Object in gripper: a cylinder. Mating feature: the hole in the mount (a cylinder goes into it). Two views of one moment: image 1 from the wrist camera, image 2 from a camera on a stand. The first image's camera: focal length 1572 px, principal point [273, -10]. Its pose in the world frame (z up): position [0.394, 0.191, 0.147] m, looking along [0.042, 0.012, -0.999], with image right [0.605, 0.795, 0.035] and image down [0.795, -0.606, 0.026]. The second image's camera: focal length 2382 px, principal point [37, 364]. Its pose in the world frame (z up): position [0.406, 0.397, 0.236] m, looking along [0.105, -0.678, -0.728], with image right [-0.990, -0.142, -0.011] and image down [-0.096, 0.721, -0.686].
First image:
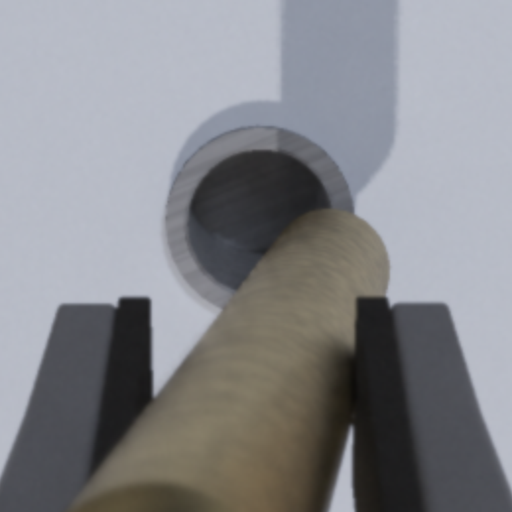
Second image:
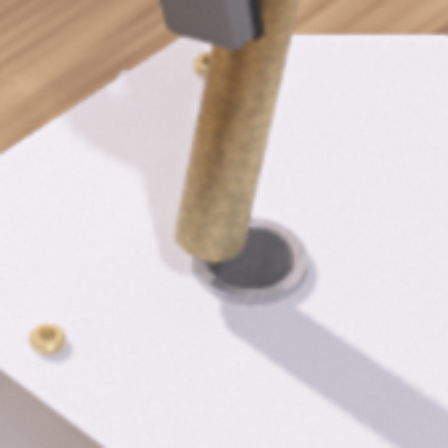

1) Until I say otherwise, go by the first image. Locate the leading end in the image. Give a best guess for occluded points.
[331, 266]
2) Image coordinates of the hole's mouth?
[260, 222]
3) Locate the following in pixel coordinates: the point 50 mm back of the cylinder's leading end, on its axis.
[233, 465]
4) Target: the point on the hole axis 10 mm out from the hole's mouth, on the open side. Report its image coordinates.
[264, 247]
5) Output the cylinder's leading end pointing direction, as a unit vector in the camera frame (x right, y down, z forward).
[0.12, 0.00, 0.99]
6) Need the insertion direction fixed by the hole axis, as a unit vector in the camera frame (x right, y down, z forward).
[-0.04, -0.03, 1.00]
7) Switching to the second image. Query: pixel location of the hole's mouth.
[249, 256]
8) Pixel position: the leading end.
[207, 246]
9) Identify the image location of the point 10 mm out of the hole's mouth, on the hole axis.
[254, 197]
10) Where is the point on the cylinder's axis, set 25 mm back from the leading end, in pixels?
[243, 80]
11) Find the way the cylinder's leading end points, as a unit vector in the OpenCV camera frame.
[-0.12, 0.74, 0.66]
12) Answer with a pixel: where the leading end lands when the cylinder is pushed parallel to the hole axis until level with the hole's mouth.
[206, 266]
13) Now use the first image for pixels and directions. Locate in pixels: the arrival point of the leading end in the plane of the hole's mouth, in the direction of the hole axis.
[328, 256]
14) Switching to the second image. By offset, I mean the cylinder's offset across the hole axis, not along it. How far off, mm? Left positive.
5 mm
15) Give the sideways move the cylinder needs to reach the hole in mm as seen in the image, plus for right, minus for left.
+5 mm
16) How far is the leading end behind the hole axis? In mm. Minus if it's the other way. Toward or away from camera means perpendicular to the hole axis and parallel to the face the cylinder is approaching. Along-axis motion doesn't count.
-2
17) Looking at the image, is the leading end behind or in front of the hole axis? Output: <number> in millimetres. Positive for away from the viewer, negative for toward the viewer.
-2
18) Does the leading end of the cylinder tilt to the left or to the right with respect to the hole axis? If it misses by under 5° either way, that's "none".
left
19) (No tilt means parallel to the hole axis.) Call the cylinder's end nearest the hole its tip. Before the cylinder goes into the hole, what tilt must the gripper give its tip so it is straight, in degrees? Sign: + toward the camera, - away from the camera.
-5.9°
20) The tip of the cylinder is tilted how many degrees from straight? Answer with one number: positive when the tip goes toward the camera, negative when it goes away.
+5.9°
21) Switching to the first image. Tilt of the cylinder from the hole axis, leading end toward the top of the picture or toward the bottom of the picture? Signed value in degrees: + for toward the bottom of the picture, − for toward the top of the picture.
1.7
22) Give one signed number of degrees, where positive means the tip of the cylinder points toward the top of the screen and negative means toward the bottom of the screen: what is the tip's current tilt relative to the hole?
-1.7
